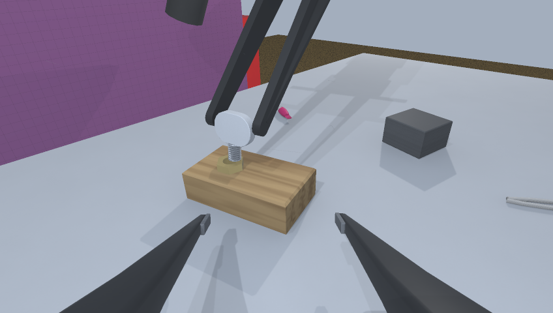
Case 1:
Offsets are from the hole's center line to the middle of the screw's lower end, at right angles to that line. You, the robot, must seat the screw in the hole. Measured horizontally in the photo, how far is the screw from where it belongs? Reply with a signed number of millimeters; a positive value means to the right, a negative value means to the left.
+2.9 mm
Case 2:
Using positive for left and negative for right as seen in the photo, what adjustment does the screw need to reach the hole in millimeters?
+2.9 mm
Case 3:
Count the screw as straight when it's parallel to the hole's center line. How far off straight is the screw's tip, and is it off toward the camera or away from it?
5°, toward the camera
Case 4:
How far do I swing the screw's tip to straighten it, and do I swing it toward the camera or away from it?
5°, away from the camera
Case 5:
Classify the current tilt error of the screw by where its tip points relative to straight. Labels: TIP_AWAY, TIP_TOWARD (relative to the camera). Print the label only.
TIP_TOWARD
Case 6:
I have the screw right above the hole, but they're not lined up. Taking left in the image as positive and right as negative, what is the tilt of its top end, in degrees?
-5°
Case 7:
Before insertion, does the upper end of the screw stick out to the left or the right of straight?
right
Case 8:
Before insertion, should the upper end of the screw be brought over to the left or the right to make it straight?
left
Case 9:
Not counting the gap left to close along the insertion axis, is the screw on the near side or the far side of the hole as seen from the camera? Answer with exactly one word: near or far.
near
